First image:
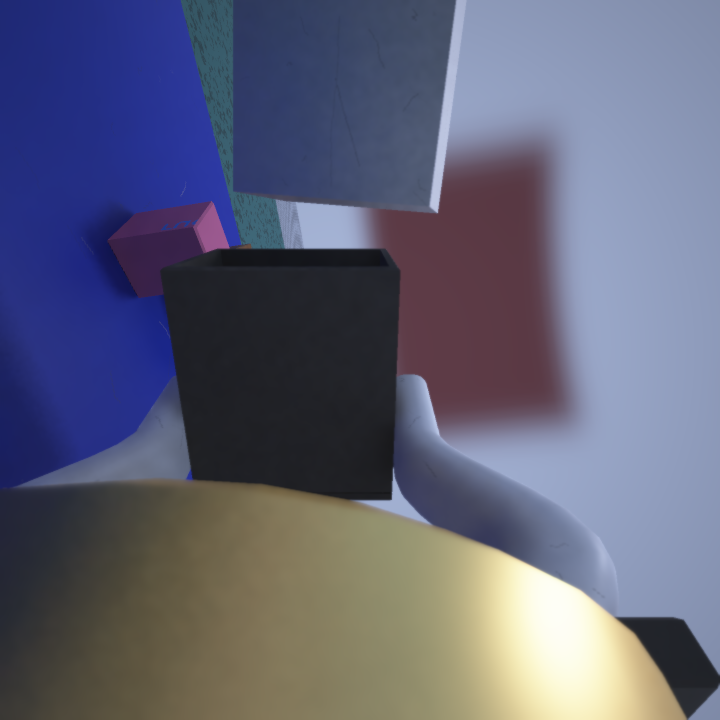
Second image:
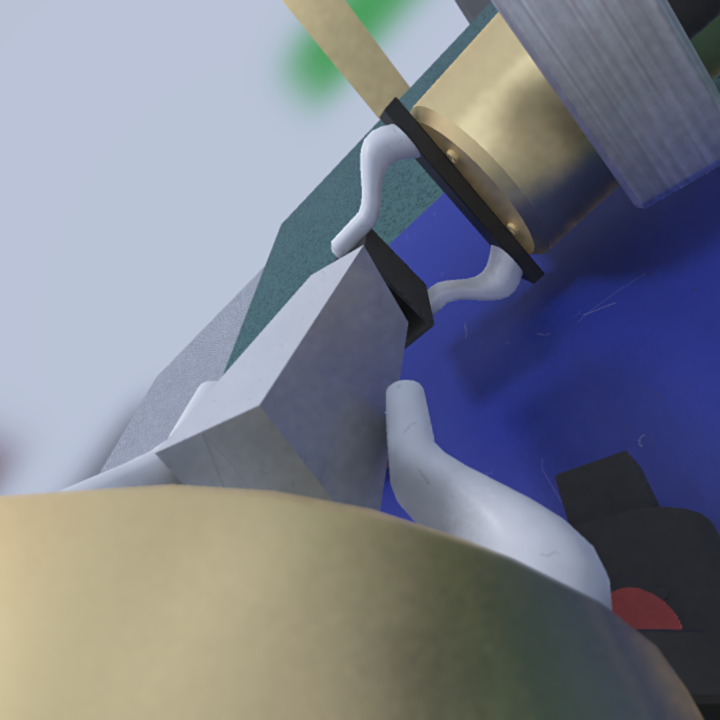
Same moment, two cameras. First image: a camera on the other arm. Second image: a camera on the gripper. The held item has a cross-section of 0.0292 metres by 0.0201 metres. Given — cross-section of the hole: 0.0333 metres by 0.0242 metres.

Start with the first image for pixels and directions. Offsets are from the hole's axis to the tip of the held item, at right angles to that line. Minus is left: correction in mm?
-9.2 mm

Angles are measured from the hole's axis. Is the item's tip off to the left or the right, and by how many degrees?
The left, 5°

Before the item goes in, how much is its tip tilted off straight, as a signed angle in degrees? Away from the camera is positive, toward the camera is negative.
-3°

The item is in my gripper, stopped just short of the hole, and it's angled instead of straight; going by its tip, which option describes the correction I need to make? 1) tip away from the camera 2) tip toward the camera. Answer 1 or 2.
1

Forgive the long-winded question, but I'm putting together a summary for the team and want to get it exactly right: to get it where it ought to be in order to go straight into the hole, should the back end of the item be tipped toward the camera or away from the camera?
Toward

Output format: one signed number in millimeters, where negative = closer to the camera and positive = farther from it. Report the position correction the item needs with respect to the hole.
5.3

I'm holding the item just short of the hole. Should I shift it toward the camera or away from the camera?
I should shift it away from the camera.

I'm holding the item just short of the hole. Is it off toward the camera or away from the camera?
It's off toward the camera.
